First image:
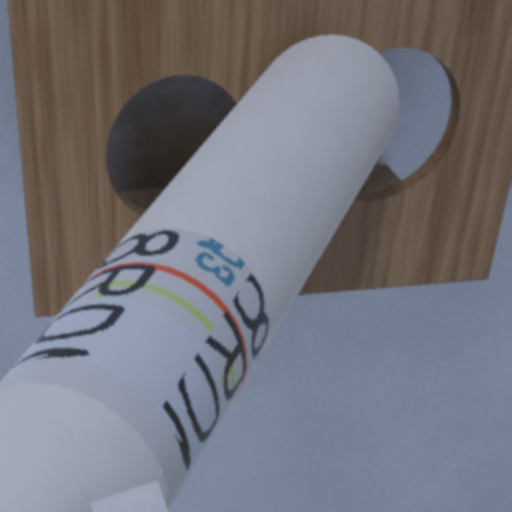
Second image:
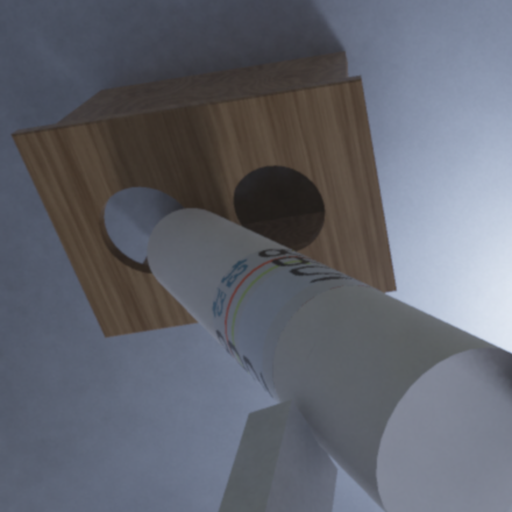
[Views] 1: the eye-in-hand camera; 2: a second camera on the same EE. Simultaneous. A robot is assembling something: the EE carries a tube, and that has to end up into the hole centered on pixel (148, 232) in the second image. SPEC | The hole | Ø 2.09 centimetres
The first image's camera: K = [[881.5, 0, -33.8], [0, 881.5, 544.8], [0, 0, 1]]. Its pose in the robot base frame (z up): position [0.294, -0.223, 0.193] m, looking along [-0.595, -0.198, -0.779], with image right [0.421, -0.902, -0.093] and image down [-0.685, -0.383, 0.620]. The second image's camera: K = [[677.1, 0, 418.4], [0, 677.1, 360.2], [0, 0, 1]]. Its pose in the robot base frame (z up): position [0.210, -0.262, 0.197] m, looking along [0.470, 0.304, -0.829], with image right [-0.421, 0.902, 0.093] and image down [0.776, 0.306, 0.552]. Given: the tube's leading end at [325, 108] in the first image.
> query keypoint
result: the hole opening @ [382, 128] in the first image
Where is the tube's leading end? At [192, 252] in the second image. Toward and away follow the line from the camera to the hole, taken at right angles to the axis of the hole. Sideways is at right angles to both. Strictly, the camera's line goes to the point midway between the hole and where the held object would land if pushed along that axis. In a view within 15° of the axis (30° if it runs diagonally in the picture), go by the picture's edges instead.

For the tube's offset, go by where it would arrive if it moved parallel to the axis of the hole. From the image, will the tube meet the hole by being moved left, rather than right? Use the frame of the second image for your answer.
Yes
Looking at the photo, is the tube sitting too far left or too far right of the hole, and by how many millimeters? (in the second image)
Too far right, 10 mm
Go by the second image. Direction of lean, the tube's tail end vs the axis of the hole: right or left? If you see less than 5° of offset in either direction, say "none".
Right
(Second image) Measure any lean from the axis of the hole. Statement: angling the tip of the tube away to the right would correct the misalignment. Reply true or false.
true
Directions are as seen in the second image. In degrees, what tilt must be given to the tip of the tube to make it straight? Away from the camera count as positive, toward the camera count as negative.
-25°
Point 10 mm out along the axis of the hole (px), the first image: [402, 146]
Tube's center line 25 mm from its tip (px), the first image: [267, 190]
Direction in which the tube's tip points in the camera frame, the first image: [0.51, -0.68, 0.53]
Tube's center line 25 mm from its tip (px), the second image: [223, 274]
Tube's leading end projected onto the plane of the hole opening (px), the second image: [196, 244]
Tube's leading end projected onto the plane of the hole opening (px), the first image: [318, 101]
